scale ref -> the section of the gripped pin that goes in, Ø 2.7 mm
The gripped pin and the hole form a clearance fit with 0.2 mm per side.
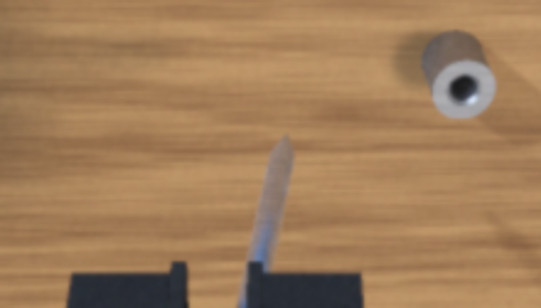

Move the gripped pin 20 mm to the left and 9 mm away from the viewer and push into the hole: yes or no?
No. That move goes the wrong way. Swing the gripped pin's tail end 13 degrees to the right and 3 degrees toward the viewer, pivoting on its leading end. Shift the gripped pin 20 mm to the right and 9 mm away from the viewer. Then slide it straight in.
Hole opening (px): x=463, y=90
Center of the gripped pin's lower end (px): x=286, y=135
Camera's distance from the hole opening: 19.1 cm
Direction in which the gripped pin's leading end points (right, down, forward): [0.13, -0.70, 0.71]
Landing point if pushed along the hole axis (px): x=275, y=74
